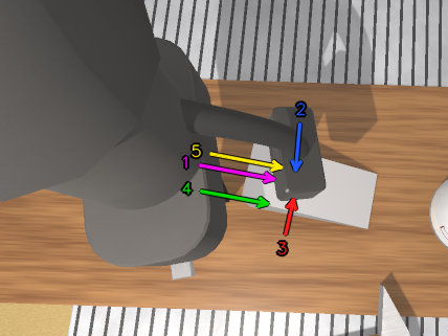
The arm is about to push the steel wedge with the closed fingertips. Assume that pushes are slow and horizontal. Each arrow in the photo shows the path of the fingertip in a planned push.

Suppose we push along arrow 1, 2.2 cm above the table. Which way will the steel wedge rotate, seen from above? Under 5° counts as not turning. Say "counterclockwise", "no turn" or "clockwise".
no turn

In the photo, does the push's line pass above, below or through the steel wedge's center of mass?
Through it

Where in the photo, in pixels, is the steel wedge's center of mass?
(296, 184)

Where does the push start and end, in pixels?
From (200, 165) to (273, 179)
